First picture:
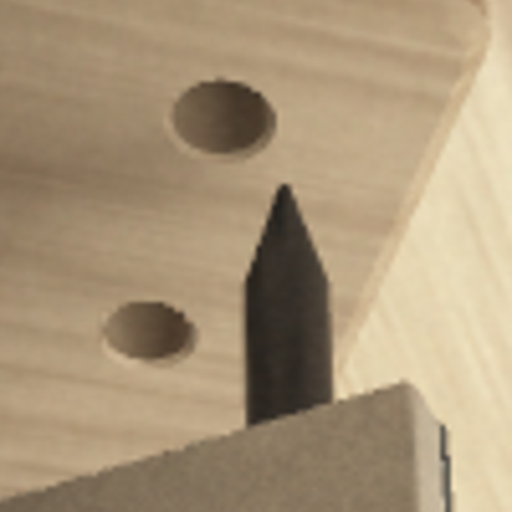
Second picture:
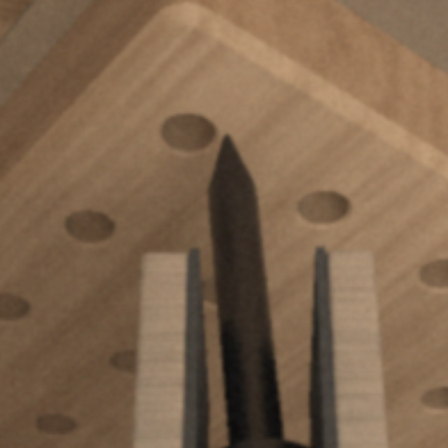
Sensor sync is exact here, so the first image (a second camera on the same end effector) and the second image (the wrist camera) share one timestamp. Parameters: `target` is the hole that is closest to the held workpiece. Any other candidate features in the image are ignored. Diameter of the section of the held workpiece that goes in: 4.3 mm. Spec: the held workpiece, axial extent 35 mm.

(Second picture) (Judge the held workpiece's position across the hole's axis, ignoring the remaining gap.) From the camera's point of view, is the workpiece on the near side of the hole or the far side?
The near side.
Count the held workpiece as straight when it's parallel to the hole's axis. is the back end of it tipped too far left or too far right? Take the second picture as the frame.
right
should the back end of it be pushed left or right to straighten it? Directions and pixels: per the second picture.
left
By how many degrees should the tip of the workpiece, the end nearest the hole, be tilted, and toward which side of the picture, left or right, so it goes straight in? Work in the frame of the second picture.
4° to the right
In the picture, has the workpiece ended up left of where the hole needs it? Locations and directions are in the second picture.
No
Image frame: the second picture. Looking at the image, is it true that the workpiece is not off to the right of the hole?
No
